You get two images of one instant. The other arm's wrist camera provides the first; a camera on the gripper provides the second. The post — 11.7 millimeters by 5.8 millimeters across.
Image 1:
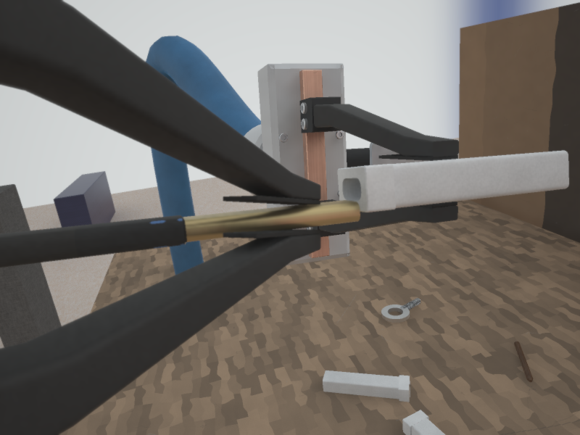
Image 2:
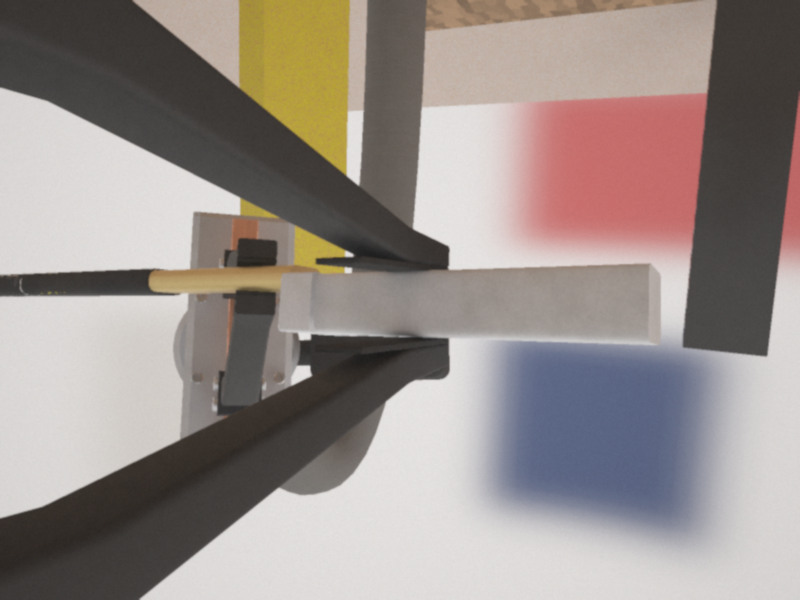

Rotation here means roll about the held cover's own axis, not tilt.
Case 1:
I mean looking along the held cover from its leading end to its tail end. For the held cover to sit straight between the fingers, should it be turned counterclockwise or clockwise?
clockwise
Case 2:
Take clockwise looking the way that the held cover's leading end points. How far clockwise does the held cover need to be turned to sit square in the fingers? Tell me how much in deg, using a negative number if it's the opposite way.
-5
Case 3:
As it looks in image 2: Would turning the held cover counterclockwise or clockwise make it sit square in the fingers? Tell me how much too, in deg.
counterclockwise, 5°
